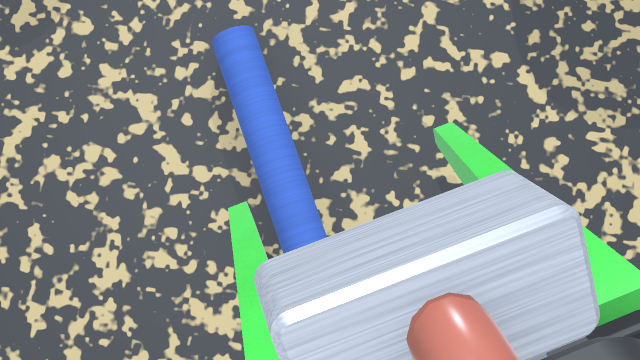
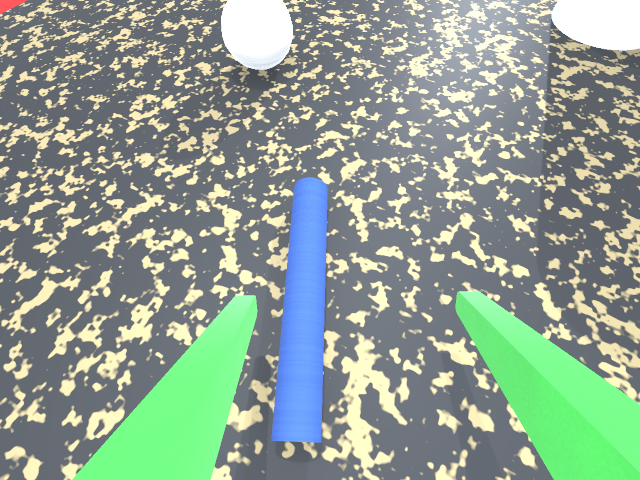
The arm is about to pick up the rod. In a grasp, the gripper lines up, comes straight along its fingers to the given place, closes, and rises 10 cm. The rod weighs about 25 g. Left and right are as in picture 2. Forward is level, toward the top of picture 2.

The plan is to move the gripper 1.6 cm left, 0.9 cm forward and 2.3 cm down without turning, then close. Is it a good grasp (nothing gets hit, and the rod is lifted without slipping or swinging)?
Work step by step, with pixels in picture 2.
Open fingertips: [231, 304] and [396, 301]
Their height above the table: 1.1 cm
Way in: clear.
The fingers overlap it by 1.5 cm from their tips.
Width at the pads: 1.6 cm
Once gripped, the pads press on it head-on.
Weight: about 25 g
Center of mass: [305, 290]
The pads can hold that.
Answer: Yes
